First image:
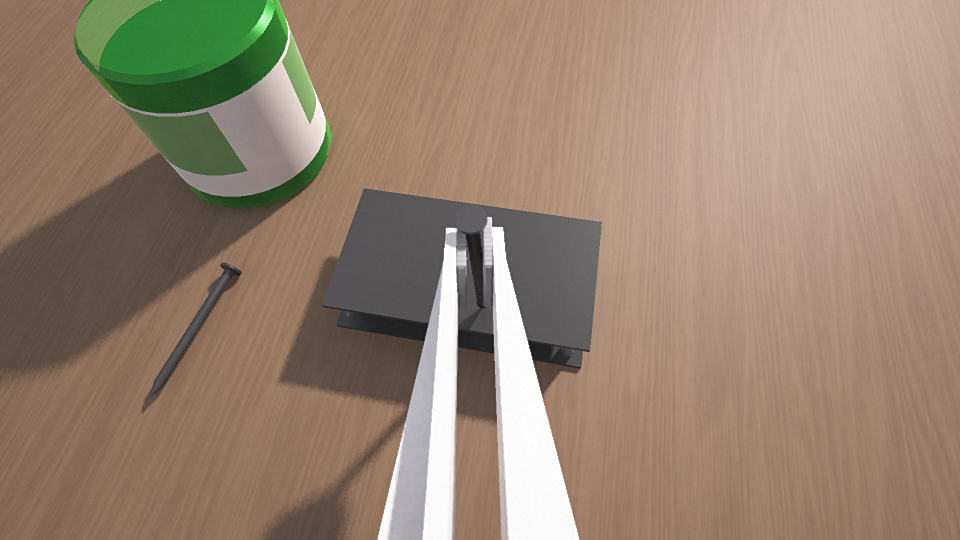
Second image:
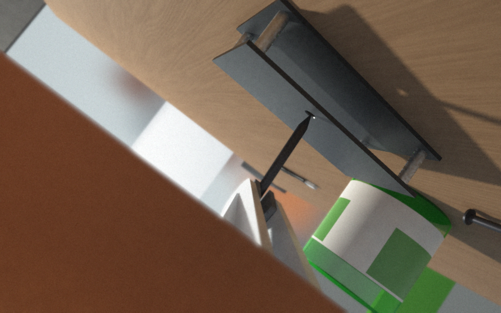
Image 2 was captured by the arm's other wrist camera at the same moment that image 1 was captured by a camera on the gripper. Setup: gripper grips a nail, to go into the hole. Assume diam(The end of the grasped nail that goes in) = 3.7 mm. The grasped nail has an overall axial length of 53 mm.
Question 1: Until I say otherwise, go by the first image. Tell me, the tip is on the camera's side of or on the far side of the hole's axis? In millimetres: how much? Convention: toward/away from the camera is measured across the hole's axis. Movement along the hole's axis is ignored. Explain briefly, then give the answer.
The first image: tip at (483, 306), hole at (482, 302)
The second image: tip at (310, 115), hole at (310, 114)
Let g be the gap along the axis, d the offset away from the first image's camera, and s the offset to the right in the first image
s ≈ 0.0 mm
In the first image it looks -1.2 mm out along the axis: 0.41 g + 0.91 d = -1.2
In the second image it looks 0.1 mm out along the axis: 0.96 g + 0.26 d - 0.05 s = 0.1
Solving: g = 0.5 mm, d = -1.6 mm
=> camera's side, 1.6 mm
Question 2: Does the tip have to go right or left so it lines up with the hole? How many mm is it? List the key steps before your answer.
Tip at (483, 306), hole at (482, 302)
Gap along the axis ≈ 0.5 mm
Pushed straight in, it lands at (483, 306)
Its miss has a component of 0.0 px right
Scale that way ≈ 2.97 px/mm
Offset = 0.0 / 2.97 = 0.0 mm
=> 0.0 mm
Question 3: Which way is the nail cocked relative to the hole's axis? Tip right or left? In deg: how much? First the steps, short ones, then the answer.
Tip at (483, 306)
50 mm back along its center line: (471, 225)
If it were straight, that would be at (479, 224)
The difference has a component of 7.7 px left
At about 4.03 px/mm, that's 7.7 / 4.03 = 1.9 mm
Its tail end leans asin(1.9 / 50) = 2° that way, so its tip points right
=> right, 2°
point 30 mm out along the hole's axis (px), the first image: (480, 259)
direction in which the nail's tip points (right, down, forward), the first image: [0.06, 0.46, 0.88]
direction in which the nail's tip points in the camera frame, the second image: [0.56, -0.83, 0.08]
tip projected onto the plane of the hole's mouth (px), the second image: (311, 114)
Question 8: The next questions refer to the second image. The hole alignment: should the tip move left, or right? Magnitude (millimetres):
left, 0.3 mm
